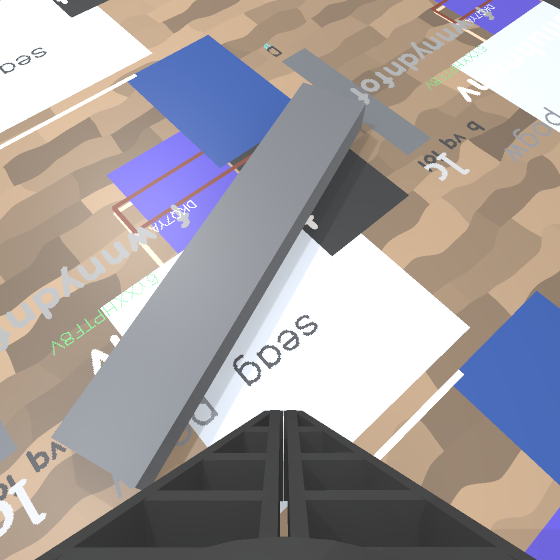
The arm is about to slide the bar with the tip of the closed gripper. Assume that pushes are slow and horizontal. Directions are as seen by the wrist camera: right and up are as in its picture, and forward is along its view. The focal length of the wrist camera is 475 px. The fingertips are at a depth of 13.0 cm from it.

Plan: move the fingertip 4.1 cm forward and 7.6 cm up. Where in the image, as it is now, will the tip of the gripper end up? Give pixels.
(281, 189)

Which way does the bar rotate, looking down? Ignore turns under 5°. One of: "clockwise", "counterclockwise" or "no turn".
counterclockwise
